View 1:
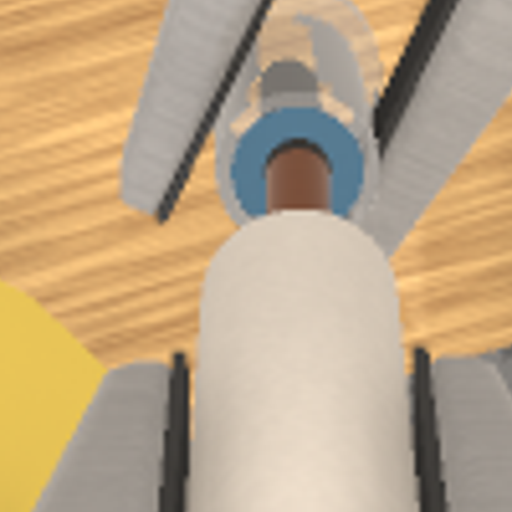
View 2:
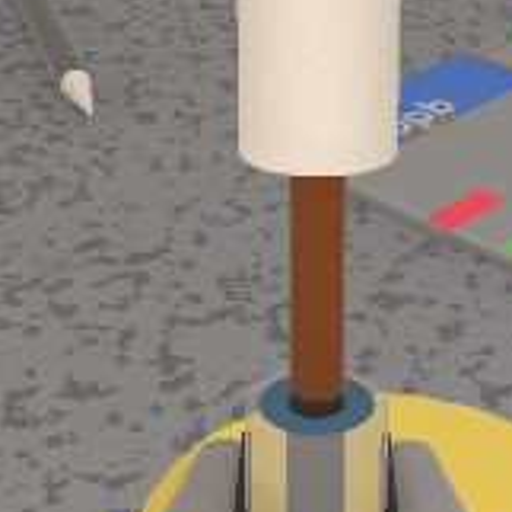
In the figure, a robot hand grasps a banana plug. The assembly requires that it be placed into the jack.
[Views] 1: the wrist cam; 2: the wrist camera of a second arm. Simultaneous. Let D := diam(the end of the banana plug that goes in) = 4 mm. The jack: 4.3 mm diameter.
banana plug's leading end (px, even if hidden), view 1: (297,175)
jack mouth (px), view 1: (297,171)
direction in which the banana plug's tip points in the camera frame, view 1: [-0.02, -0.18, 0.98]
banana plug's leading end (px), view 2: (316,392)
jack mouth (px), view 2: (316,403)
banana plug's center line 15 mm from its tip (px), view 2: (317,192)
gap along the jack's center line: 1 mm
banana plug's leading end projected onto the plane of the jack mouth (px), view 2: (316,403)
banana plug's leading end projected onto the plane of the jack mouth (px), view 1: (297,171)
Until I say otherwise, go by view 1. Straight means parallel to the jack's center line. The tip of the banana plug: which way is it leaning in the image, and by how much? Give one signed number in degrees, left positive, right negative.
-2°
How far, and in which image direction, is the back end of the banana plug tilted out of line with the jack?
2° to the left
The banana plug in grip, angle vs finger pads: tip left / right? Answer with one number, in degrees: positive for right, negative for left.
0
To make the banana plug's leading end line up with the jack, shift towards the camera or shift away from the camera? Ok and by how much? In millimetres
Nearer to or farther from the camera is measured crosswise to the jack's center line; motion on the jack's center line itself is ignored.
0 mm
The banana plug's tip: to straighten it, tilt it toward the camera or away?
Away, by 4°.
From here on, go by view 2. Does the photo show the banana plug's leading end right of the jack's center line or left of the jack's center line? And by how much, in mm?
0 mm
